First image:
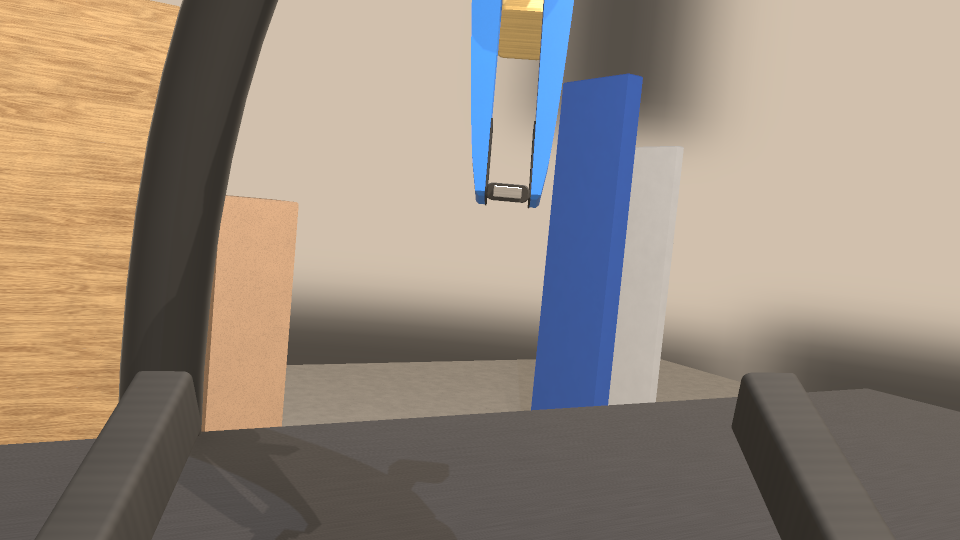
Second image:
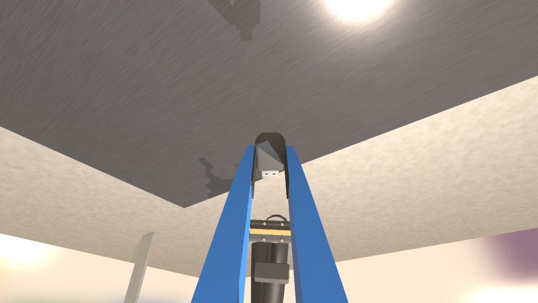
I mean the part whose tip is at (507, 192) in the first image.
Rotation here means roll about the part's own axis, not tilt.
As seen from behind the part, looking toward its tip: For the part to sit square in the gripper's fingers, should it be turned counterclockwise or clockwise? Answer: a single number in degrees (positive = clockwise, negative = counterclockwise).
1
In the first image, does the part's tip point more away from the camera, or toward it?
Toward
